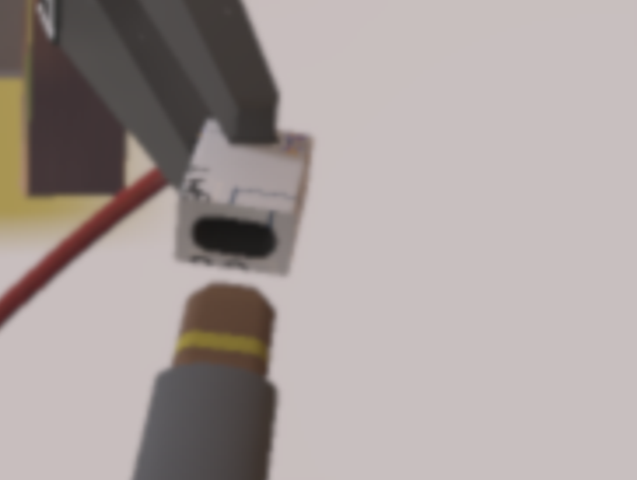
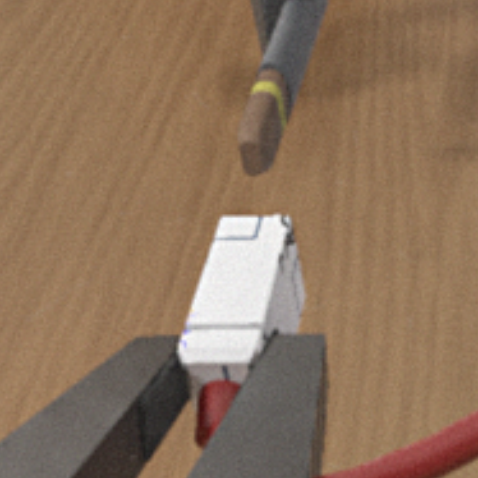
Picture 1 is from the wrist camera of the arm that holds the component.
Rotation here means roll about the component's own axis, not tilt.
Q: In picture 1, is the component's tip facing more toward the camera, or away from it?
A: away
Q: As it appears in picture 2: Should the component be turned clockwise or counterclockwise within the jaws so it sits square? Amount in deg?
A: clockwise, 14°
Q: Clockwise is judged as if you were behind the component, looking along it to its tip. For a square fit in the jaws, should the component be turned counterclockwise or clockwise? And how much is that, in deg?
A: counterclockwise, 14°
